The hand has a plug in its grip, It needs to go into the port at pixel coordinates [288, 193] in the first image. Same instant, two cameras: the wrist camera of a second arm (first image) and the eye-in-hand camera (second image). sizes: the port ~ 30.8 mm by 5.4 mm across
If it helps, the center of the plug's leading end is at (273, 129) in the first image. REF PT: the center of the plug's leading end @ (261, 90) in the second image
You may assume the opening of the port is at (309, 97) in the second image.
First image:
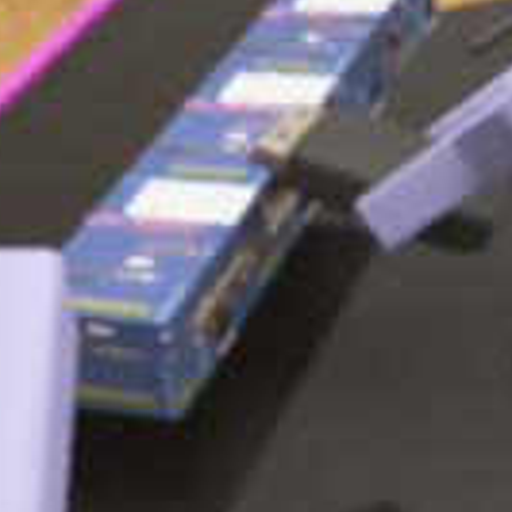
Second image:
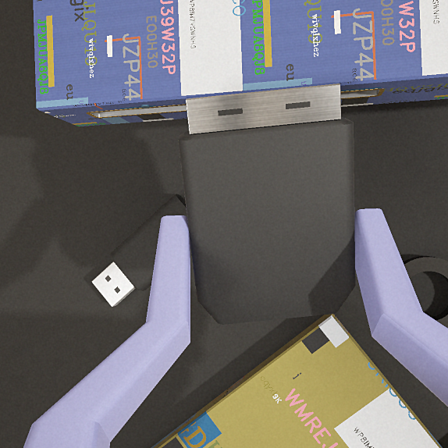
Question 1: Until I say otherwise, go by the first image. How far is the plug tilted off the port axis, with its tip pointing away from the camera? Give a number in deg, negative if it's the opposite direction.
-10
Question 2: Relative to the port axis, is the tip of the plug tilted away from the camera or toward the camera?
toward
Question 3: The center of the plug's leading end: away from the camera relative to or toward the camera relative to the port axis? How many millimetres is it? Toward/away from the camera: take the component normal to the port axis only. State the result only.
toward, 18.4 mm
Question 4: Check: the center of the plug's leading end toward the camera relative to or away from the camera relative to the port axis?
toward
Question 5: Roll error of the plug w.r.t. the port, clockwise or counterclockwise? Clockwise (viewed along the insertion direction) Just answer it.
clockwise
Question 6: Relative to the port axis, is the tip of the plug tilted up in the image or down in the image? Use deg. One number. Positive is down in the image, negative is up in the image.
-17
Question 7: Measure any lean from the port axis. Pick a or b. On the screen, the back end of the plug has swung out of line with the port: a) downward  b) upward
a
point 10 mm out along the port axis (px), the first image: (332, 196)
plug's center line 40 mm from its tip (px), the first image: (458, 199)
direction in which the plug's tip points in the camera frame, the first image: [-0.92, -0.36, 0.14]
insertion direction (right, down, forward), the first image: [-0.94, -0.09, 0.33]
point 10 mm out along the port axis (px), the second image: (311, 140)
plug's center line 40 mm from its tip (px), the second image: (273, 275)
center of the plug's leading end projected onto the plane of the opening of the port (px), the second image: (261, 76)
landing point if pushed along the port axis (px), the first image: (261, 128)
